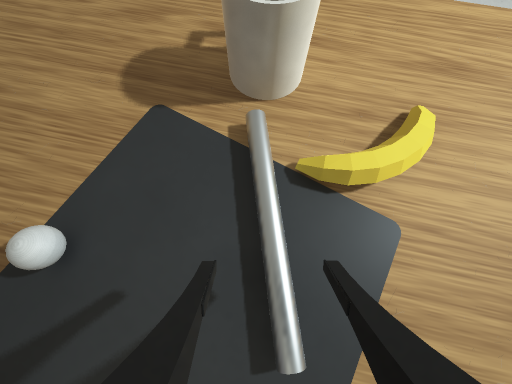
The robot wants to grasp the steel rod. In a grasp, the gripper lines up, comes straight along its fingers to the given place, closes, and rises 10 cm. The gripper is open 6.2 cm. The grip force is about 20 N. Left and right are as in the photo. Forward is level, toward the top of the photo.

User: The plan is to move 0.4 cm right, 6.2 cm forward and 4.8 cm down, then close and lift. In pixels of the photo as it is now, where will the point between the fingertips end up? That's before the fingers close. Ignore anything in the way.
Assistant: [269, 193]

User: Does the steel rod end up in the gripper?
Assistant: No

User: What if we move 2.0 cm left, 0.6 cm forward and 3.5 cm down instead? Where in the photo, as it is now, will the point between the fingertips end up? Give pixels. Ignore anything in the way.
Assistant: [239, 258]

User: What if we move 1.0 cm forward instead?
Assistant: [269, 246]

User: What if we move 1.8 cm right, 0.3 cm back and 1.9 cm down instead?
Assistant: [295, 271]
